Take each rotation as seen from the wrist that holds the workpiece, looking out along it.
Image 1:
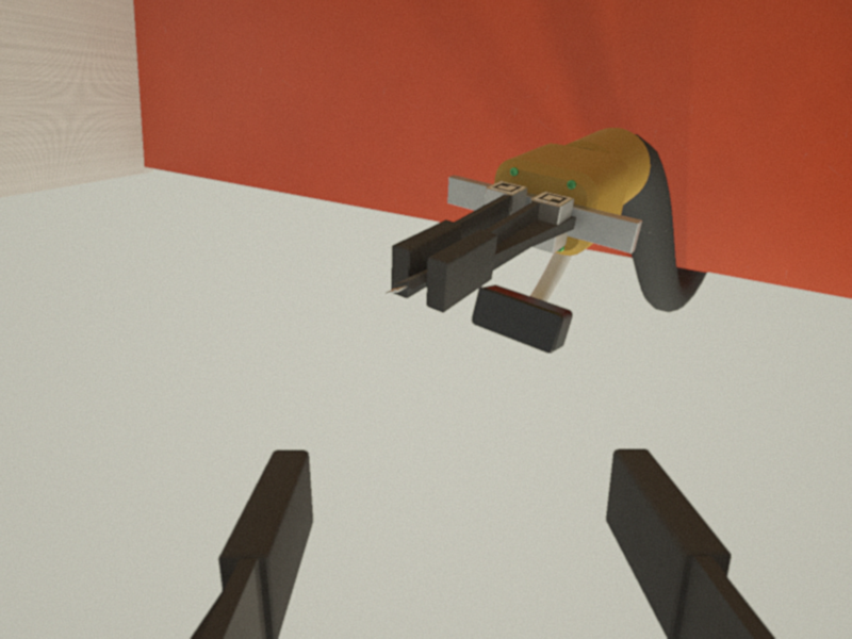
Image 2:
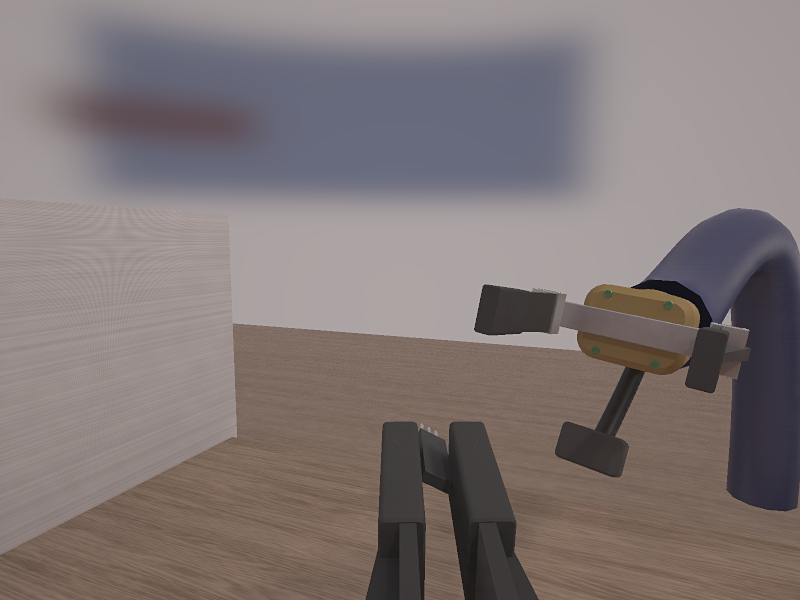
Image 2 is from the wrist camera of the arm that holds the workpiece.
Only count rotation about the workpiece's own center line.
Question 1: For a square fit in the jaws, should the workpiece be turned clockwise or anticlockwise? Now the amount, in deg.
anticlockwise, 28 degrees
